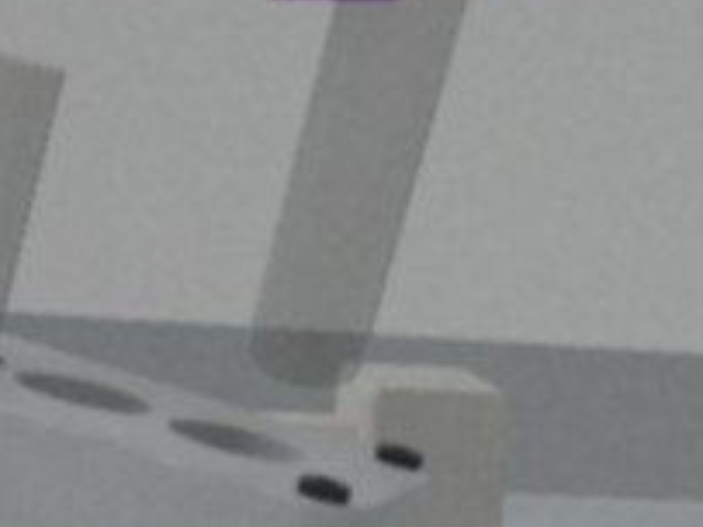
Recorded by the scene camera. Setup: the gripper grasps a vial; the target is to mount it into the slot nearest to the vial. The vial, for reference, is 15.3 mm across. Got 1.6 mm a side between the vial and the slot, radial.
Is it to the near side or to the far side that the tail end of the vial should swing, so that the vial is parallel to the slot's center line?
far side
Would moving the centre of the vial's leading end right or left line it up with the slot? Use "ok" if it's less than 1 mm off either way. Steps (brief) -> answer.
Tip at [302, 360], slot at [236, 440]
Gap along the axis ≈ 12.3 mm
Pushed straight in, it lands at [278, 449]
Its miss has a component of 42.1 px right
Scale that way ≈ 7.71 px/mm
Offset = 42.1 / 7.71 = 5.5 mm
Answer: left
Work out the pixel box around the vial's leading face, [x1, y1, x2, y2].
[250, 332, 353, 389]
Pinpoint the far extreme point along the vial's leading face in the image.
[308, 336]
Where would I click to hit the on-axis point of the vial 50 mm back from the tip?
[398, 14]
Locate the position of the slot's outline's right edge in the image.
[305, 458]
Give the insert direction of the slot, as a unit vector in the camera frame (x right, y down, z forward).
[-0.28, 0.95, 0.11]
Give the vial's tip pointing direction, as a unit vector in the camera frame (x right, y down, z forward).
[-0.30, 0.84, 0.45]
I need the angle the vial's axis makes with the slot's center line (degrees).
20°
